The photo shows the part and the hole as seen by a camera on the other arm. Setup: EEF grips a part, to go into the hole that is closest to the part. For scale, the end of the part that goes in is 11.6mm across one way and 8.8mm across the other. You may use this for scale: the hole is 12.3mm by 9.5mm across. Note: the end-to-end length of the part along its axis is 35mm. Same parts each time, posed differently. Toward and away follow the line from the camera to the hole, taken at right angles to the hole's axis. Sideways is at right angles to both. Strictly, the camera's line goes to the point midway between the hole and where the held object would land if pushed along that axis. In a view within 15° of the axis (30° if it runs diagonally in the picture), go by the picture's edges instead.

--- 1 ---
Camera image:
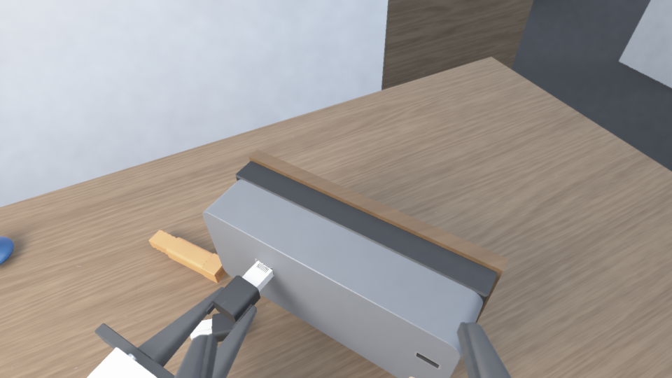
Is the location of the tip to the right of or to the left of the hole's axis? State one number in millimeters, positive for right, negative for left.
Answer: 0.8
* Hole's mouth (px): (264, 267)
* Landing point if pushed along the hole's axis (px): (266, 267)

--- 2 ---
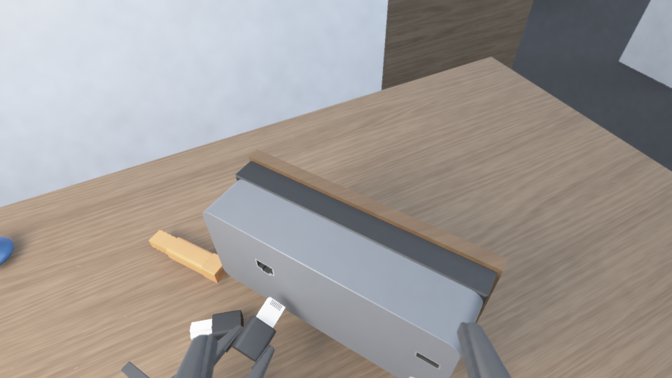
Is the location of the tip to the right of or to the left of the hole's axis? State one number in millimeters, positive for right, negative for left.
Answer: 19.5
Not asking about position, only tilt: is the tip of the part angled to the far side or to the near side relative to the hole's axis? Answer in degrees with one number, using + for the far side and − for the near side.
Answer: -6
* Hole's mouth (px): (264, 267)
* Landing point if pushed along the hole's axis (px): (283, 294)

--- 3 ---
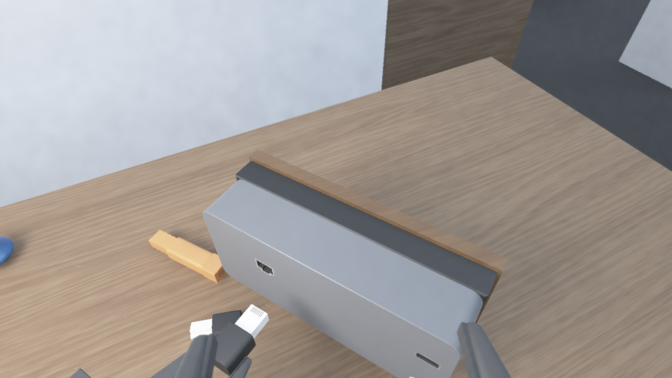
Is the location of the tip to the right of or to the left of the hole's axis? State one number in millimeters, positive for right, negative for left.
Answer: 14.9
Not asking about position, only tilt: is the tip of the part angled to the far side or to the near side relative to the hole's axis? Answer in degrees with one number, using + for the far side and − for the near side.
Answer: 2
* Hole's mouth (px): (264, 267)
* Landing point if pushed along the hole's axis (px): (285, 281)

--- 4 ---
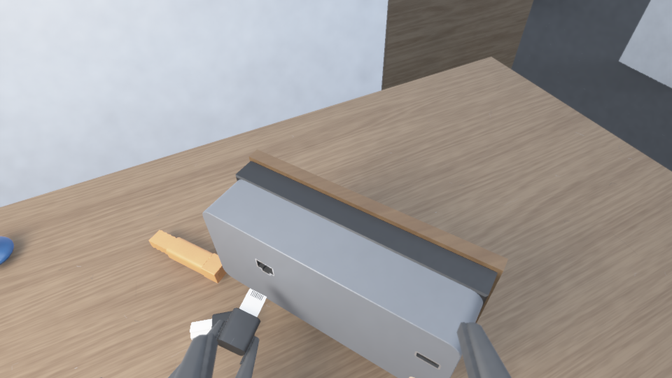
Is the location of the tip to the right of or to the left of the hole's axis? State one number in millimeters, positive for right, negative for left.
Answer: 7.2
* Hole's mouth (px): (264, 267)
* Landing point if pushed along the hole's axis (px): (268, 280)

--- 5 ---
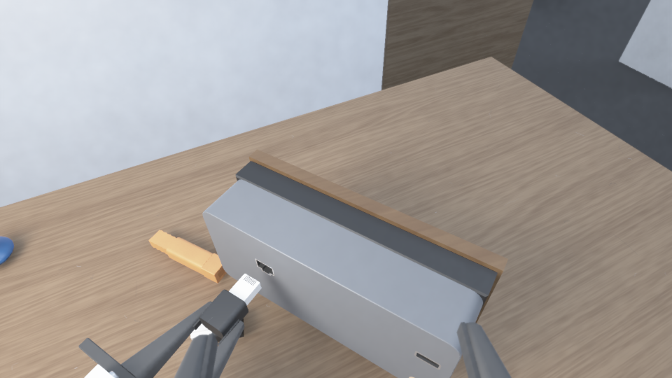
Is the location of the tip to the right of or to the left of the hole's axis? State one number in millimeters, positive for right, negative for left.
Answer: 0.0
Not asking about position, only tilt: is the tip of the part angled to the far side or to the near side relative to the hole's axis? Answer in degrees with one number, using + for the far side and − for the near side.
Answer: 0
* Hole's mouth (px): (264, 267)
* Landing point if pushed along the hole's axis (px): (264, 267)
